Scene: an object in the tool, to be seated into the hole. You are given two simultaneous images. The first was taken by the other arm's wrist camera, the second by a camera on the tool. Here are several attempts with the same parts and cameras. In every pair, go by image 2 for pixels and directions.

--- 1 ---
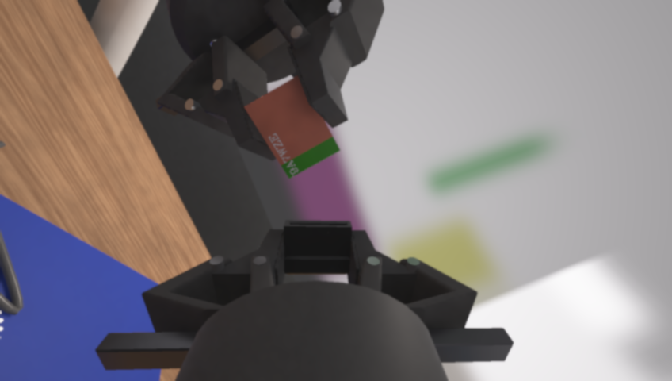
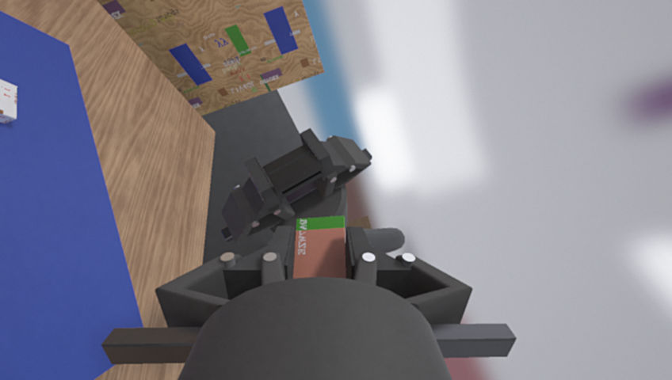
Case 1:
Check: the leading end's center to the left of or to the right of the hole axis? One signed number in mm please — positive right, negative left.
-1.9
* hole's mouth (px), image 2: (301, 183)
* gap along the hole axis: 25.7 mm

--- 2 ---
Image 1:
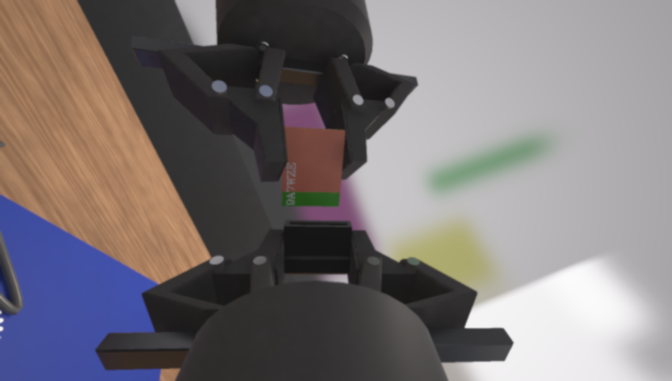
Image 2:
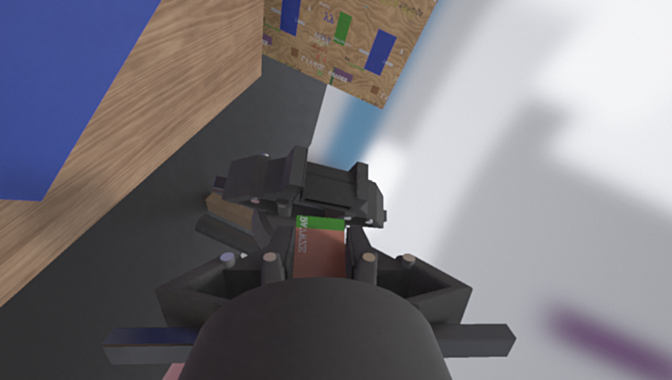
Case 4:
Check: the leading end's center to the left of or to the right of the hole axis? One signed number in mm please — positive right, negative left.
-3.4
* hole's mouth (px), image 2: (327, 204)
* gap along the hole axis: 8.2 mm

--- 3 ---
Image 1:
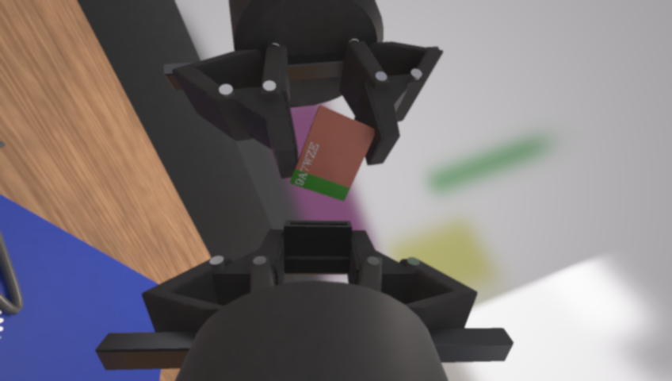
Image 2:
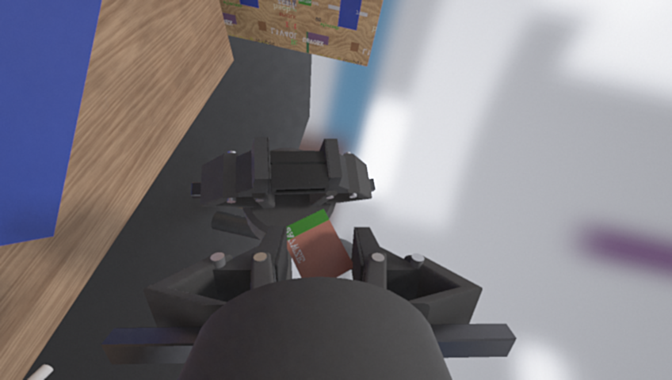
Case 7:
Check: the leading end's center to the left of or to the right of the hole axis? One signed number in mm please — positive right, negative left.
-0.9
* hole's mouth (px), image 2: (300, 190)
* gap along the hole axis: 14.8 mm

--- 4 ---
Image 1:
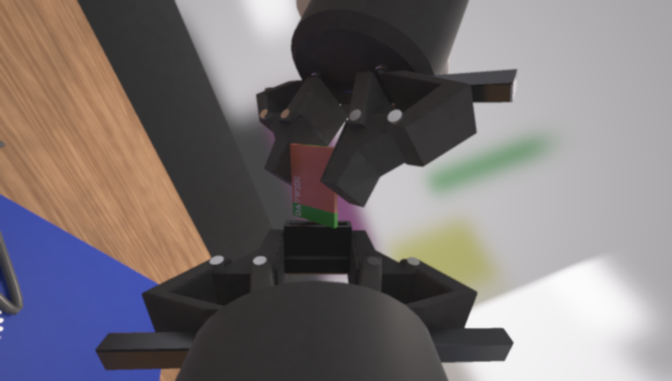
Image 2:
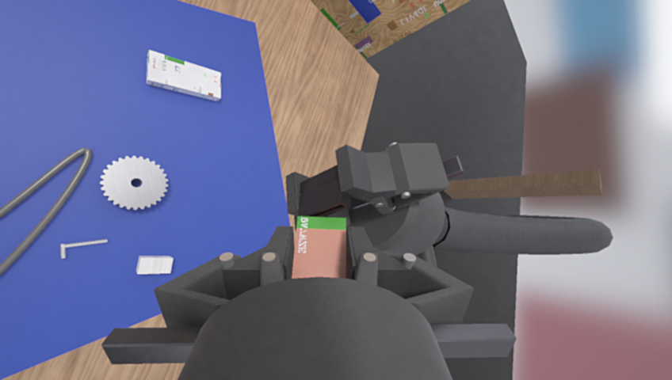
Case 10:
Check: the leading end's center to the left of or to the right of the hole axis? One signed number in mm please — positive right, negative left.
-0.7
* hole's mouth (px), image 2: (323, 213)
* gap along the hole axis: 1.6 mm

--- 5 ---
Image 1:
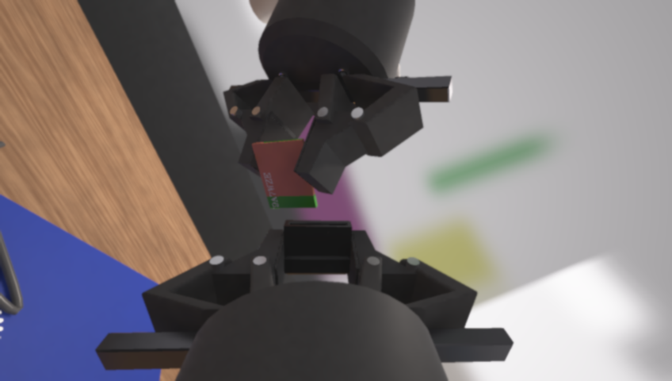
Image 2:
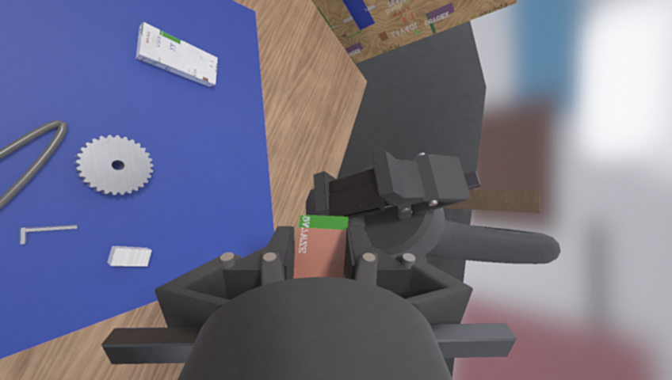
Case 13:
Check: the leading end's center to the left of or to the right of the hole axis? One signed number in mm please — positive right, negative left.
-16.3
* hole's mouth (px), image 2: (356, 214)
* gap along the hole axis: 3.0 mm

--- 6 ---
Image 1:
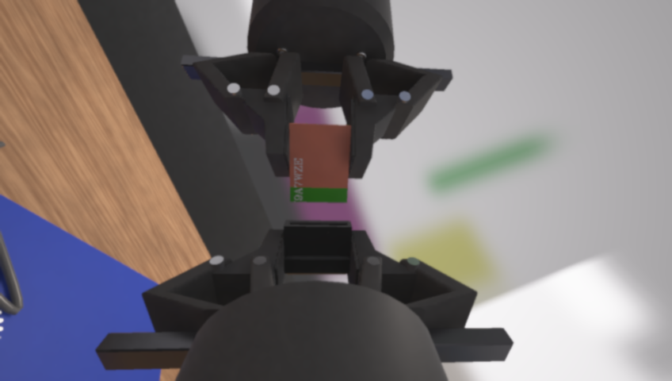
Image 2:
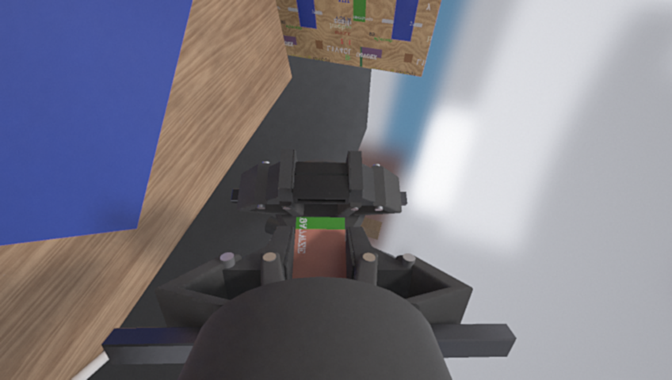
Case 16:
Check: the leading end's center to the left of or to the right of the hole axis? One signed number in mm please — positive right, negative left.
0.0
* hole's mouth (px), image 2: (320, 200)
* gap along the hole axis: 9.8 mm
